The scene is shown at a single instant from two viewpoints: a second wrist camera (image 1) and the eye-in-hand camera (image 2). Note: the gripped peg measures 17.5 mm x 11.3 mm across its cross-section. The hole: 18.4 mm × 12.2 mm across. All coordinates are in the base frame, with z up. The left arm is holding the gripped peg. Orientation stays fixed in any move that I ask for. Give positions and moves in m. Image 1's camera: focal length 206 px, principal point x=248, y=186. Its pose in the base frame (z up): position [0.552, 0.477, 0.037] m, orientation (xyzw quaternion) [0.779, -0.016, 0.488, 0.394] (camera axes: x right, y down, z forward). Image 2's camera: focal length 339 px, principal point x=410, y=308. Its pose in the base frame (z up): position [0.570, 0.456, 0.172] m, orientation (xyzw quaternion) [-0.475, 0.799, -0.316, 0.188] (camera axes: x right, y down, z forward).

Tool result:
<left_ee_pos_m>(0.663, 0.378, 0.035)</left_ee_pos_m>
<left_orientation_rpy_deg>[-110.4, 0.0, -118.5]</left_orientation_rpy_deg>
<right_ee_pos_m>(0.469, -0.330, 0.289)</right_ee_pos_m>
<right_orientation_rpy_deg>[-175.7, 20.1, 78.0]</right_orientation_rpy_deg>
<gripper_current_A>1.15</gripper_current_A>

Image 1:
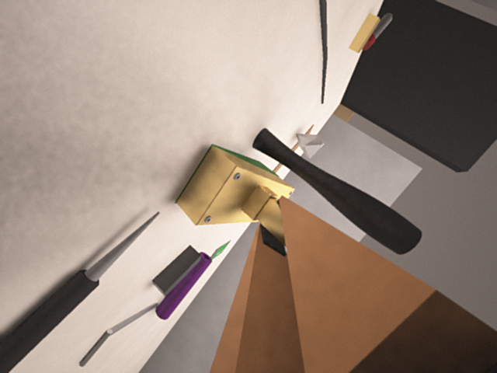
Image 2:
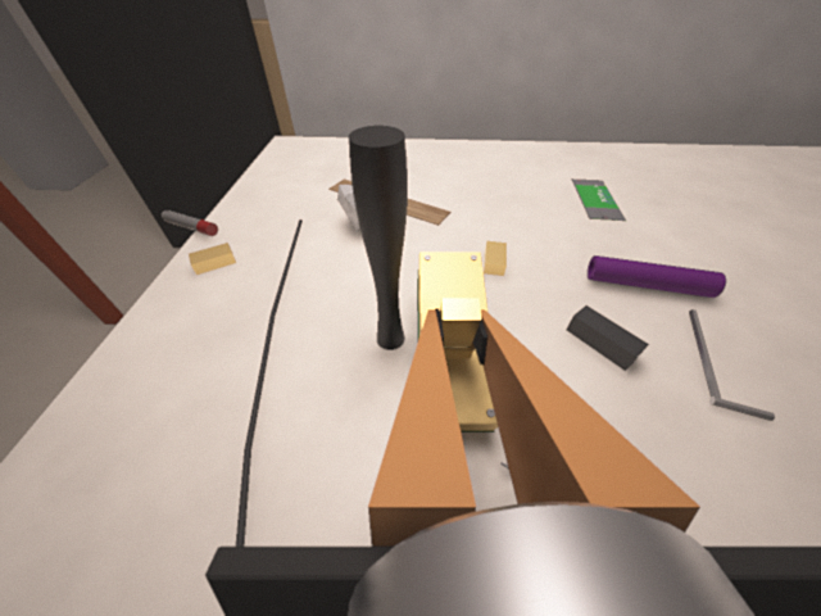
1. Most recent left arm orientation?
[-110.4, 0.0, -118.5]

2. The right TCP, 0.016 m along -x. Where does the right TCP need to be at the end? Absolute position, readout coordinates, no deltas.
(0.453, -0.330, 0.289)
